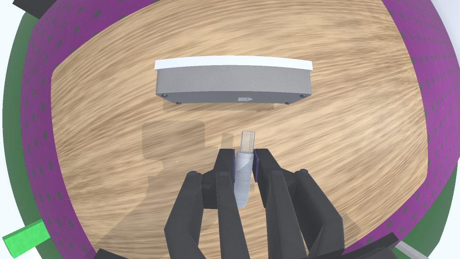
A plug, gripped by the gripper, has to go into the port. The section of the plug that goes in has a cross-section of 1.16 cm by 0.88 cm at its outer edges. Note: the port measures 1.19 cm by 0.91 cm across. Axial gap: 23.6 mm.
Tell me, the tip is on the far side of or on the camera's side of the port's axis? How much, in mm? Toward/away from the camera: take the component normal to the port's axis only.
Unclear from this view: somewhere between 6.0 mm to the camera's side and 11.0 mm to the far side. I'd look again from closer, or from another side.
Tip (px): (247, 131)
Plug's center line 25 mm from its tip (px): (243, 166)
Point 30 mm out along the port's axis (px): (243, 139)
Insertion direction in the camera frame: [0.00, -1.00, 0.00]
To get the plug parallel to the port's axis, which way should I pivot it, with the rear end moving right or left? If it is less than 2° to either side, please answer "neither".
Right
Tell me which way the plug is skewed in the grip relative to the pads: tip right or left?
Right
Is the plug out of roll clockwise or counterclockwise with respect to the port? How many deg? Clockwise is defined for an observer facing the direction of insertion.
Can't tell exactly from this view: somewhere between 26° clockwise and 3° counterclockwise. A closer look or another angle would help.
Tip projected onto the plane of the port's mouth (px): (246, 98)
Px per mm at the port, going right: 1.3
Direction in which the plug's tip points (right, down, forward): [0.10, -0.99, 0.02]
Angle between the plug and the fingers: 72°
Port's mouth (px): (243, 99)
